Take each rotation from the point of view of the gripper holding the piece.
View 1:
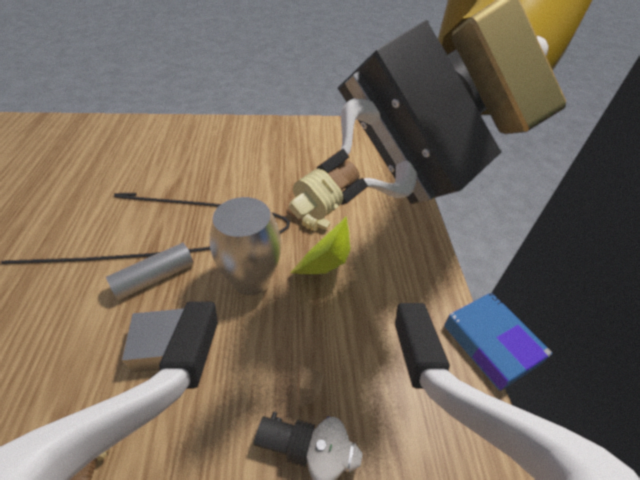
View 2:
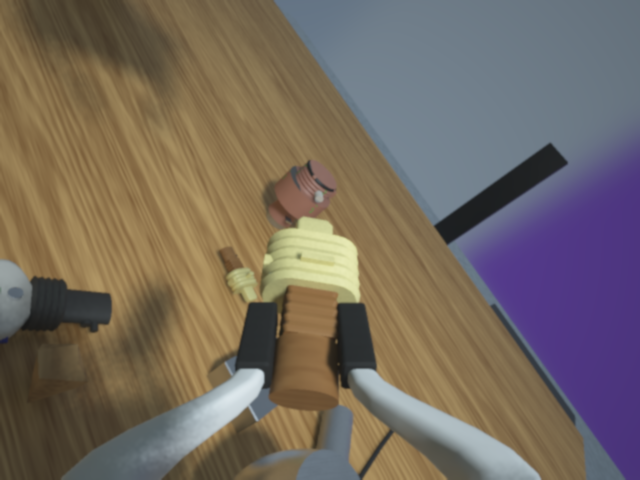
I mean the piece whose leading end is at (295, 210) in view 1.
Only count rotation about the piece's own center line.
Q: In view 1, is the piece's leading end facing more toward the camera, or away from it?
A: toward

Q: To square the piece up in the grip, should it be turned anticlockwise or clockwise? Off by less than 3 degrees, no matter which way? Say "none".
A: anticlockwise

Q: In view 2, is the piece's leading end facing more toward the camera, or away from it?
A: away

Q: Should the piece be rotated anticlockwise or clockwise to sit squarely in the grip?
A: anticlockwise
